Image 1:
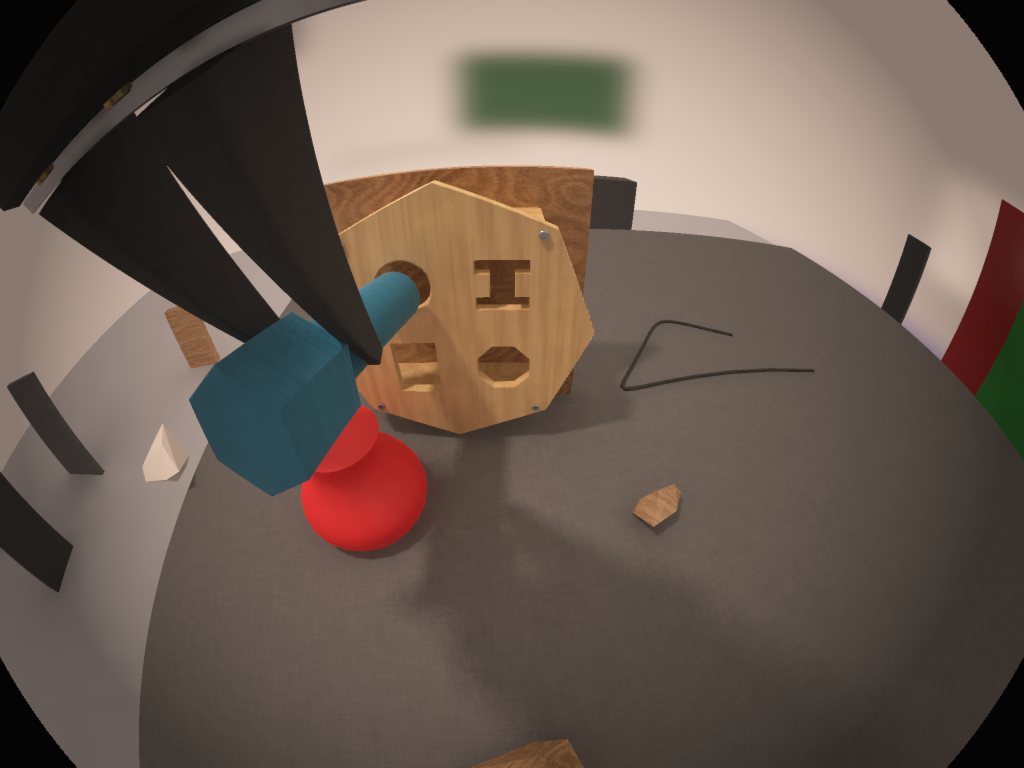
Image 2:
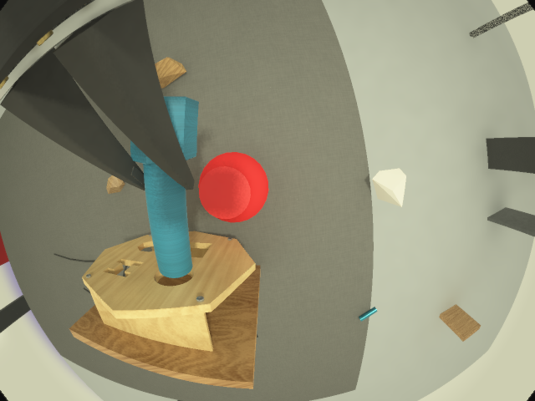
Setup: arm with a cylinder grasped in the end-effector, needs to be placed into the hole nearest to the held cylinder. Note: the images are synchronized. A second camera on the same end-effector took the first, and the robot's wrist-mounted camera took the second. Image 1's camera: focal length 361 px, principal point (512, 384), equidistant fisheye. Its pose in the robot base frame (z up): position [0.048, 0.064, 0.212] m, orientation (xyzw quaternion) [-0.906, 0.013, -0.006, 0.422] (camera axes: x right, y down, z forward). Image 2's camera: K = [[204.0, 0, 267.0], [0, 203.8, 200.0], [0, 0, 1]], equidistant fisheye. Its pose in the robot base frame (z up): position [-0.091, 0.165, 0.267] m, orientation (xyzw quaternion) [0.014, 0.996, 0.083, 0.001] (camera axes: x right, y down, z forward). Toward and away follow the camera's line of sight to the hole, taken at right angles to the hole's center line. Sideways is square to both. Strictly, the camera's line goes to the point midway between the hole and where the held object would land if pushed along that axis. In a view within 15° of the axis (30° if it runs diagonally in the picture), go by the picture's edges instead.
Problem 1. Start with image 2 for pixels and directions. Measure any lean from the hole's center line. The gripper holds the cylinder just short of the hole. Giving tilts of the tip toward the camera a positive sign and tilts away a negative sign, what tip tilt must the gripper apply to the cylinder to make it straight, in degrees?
+11°
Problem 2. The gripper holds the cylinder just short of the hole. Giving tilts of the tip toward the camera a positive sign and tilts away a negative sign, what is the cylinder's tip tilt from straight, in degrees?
-11°
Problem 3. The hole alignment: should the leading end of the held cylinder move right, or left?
Left
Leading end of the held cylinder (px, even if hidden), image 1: (396, 296)
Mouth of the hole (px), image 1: (402, 288)
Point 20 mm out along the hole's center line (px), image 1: (392, 305)
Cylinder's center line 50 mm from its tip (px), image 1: (356, 329)
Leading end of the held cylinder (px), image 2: (175, 268)
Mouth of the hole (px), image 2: (173, 274)
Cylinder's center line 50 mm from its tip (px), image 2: (167, 214)
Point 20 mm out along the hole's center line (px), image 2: (169, 253)
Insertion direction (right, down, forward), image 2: [0.00, 0.99, 0.16]
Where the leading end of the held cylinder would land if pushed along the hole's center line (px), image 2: (177, 274)
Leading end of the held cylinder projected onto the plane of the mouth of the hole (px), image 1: (398, 291)
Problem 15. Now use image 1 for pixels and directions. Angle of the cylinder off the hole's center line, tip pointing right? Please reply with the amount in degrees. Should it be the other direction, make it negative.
10
